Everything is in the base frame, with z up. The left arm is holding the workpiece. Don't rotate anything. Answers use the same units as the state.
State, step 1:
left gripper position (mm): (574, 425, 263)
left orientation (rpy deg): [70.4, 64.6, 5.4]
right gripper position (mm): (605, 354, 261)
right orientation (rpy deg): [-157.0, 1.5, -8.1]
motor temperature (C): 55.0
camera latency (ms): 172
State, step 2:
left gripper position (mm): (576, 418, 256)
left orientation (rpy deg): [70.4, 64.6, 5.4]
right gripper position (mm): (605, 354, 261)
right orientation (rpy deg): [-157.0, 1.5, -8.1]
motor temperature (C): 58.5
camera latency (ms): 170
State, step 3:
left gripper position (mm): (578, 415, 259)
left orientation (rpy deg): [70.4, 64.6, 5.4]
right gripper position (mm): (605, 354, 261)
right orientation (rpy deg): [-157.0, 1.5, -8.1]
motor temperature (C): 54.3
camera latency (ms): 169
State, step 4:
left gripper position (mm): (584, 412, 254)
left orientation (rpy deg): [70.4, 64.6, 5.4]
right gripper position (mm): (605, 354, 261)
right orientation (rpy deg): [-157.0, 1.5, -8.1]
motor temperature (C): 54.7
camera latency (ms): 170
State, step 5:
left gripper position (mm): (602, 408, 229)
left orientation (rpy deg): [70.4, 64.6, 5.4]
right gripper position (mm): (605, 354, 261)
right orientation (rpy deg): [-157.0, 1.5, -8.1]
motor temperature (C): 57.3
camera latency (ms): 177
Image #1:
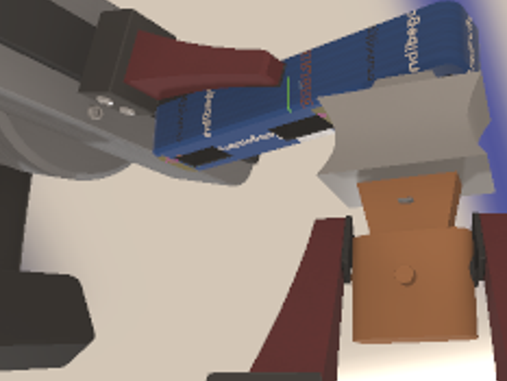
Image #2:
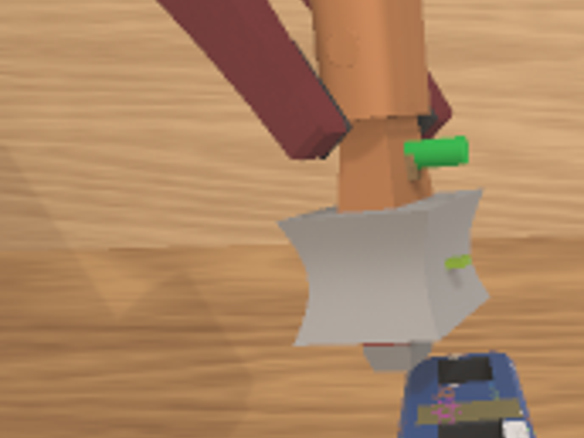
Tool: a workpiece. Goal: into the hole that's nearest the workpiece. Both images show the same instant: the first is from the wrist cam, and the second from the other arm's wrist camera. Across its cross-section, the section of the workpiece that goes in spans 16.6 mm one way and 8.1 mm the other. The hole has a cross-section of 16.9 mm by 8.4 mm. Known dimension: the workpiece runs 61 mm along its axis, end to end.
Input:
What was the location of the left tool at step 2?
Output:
(576, 418, 256)

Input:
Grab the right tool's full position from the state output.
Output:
(605, 354, 261)
